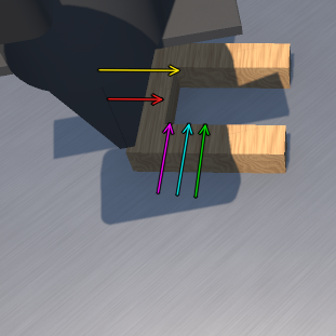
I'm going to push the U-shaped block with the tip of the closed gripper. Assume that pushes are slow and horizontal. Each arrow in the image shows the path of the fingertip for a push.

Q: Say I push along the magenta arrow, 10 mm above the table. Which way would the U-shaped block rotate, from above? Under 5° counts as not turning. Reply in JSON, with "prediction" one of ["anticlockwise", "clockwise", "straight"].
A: {"prediction": "clockwise"}
